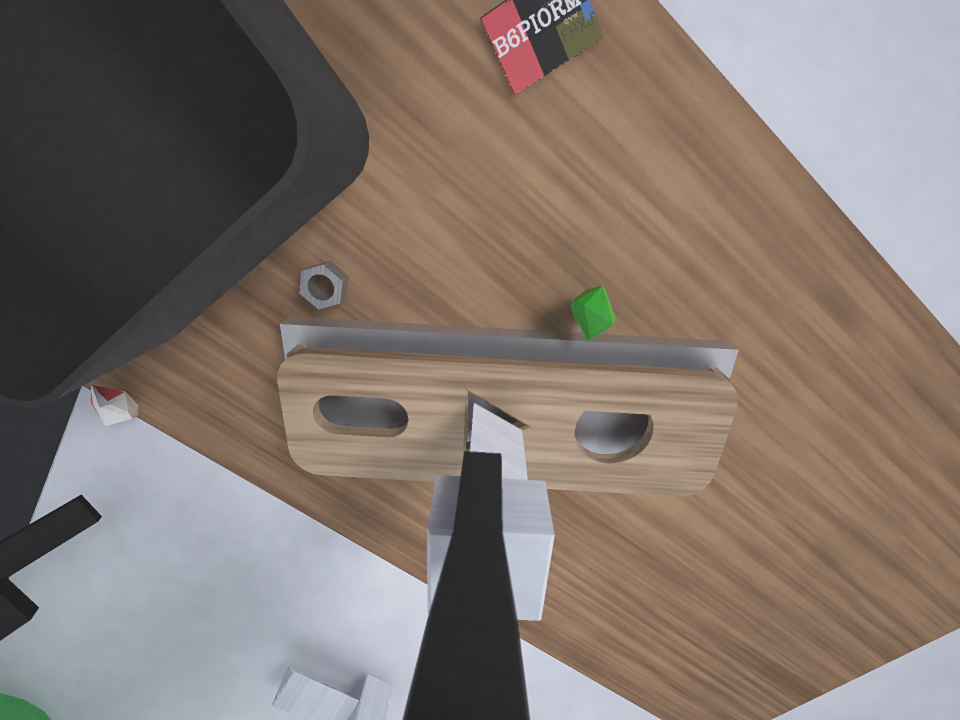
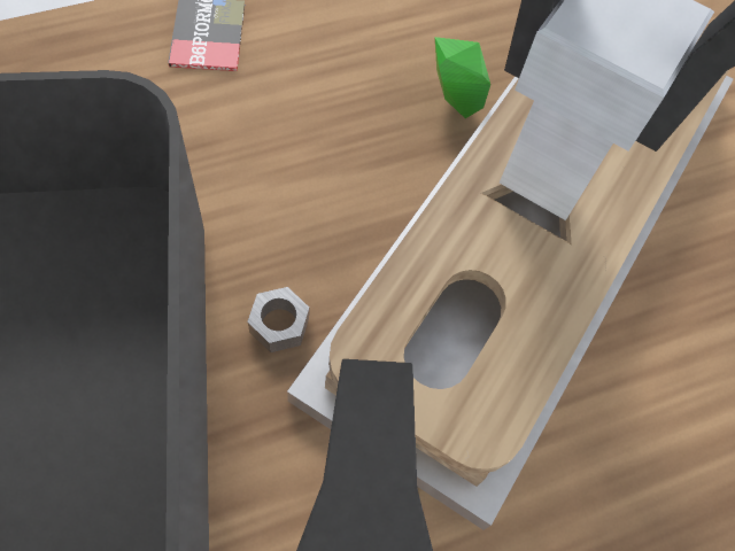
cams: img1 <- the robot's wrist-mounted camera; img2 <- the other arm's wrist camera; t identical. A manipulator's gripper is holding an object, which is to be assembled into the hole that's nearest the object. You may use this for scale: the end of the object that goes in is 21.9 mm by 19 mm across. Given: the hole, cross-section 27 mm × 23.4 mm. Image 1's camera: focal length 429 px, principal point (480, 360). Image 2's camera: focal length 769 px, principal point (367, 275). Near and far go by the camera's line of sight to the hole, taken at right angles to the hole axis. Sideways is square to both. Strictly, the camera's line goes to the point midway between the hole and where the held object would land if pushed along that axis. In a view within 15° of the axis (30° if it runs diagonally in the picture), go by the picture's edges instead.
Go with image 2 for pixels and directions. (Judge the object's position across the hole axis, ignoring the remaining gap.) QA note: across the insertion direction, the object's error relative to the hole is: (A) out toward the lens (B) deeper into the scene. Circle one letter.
B
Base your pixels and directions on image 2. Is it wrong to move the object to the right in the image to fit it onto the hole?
No
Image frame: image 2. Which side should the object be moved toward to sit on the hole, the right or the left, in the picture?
right
